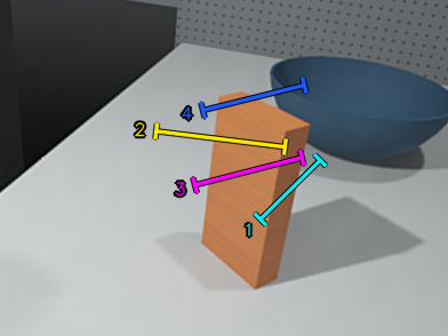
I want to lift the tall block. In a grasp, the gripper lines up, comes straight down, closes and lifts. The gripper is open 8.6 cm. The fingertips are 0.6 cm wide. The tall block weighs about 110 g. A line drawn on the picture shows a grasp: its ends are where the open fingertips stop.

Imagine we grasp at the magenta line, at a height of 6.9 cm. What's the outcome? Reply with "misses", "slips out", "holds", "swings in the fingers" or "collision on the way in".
holds
